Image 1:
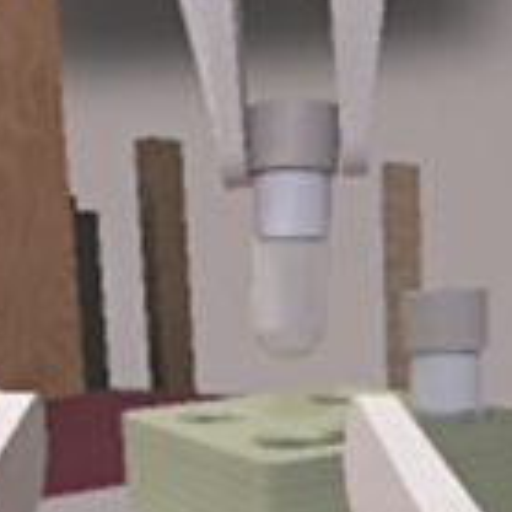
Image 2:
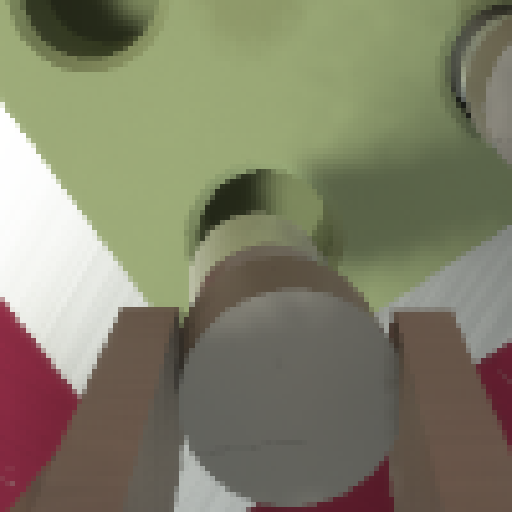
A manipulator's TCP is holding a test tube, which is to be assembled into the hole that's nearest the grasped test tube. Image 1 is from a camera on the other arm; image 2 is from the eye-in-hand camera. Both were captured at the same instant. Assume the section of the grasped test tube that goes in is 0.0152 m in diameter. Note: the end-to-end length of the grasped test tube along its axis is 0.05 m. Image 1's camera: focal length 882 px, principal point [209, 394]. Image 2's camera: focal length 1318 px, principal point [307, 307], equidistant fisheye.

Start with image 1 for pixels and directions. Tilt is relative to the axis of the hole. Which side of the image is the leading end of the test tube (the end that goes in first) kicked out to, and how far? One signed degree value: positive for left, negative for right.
4°

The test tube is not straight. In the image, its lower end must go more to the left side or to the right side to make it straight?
right

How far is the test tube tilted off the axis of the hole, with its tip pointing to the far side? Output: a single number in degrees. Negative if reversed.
-3

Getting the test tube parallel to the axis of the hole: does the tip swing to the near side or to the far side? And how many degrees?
3° to the far side

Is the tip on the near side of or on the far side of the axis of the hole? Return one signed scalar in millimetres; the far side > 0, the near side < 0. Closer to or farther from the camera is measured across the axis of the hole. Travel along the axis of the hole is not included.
+1

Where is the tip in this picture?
[289, 359]

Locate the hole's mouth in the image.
[300, 438]

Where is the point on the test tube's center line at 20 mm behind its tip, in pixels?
[291, 260]

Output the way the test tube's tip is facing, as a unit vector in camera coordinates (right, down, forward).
[-0.01, 1.00, 0.09]

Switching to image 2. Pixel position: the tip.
[253, 267]

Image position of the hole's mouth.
[265, 238]

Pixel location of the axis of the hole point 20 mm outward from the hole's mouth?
[267, 282]

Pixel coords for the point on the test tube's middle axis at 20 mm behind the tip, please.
[265, 309]

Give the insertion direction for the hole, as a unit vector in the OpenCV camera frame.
[-0.04, -0.30, 0.95]

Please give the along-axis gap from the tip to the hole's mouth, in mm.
16

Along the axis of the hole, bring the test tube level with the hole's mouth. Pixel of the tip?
[252, 232]

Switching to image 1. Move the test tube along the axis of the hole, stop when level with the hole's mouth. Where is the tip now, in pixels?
[292, 438]

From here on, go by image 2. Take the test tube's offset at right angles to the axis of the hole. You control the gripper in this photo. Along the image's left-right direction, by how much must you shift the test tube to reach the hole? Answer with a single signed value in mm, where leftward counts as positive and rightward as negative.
-2 mm
